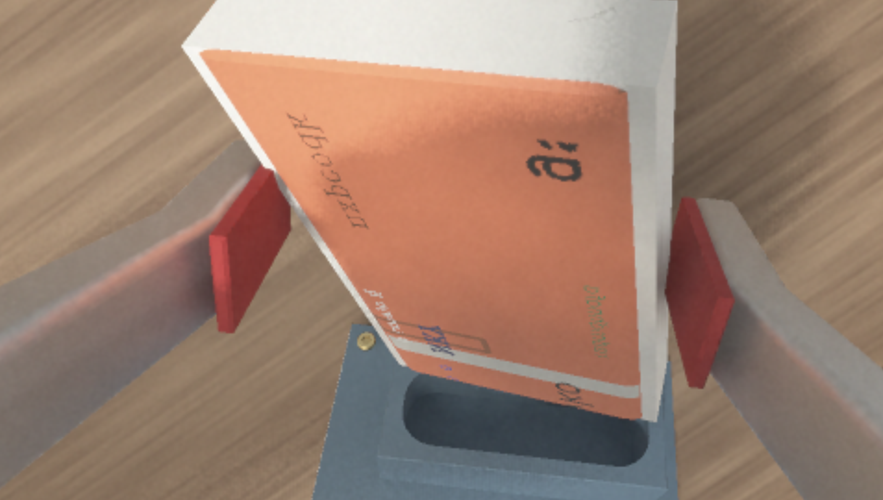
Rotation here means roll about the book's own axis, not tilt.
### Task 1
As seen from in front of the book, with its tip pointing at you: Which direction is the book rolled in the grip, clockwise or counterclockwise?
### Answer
counterclockwise

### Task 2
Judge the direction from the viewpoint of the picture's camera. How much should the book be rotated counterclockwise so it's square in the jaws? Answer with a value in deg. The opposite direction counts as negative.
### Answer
11.8

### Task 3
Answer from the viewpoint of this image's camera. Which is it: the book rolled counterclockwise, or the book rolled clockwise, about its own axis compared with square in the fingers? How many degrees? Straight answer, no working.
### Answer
11.8 degrees clockwise

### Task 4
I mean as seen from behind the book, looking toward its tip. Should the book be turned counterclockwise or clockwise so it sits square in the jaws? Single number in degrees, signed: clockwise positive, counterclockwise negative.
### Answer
-11.8
